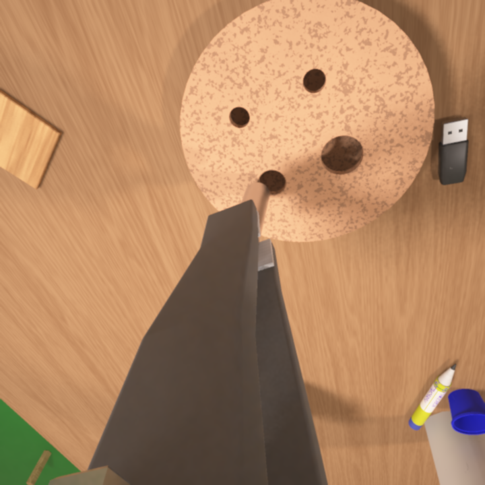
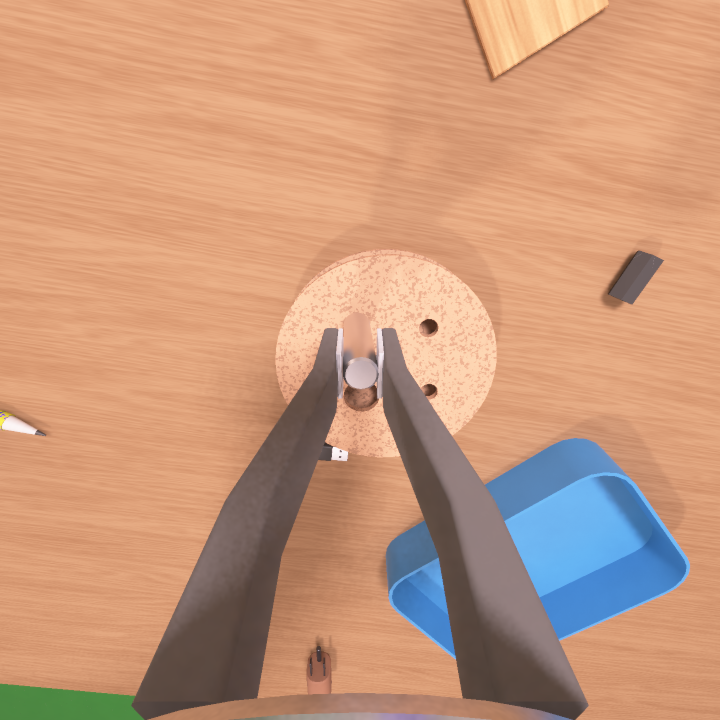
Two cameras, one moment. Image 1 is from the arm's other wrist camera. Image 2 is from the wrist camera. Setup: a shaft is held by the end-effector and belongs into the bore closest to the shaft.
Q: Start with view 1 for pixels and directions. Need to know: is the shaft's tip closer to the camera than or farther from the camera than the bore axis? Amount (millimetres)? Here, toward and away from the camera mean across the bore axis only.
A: farther, 4.0 mm

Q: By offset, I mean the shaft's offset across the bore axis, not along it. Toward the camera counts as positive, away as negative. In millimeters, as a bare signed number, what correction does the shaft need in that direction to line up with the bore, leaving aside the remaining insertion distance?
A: 4.0

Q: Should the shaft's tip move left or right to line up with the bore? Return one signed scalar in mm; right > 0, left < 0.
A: +6.9

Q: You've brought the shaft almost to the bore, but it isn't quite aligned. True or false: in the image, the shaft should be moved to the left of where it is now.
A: False

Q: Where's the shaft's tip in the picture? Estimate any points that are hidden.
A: (257, 193)

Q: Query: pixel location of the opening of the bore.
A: (272, 182)

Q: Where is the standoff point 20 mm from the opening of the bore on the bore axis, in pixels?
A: (268, 199)

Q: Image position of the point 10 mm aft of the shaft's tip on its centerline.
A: (255, 201)

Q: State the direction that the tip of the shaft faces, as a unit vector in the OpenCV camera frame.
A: [0.17, -0.57, 0.81]

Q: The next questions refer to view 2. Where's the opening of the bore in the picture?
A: (356, 333)

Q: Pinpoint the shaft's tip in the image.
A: (356, 324)

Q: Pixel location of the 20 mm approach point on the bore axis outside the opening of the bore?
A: (356, 345)

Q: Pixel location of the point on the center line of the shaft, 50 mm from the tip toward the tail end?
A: (359, 360)

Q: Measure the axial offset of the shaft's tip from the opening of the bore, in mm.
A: 8.3 mm

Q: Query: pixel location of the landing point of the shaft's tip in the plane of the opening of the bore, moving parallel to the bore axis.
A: (356, 319)

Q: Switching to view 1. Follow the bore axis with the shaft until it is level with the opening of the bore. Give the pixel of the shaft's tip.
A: (259, 186)

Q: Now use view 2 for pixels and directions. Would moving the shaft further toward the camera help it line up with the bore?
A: No

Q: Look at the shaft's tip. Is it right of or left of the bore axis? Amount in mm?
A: right, 0.1 mm
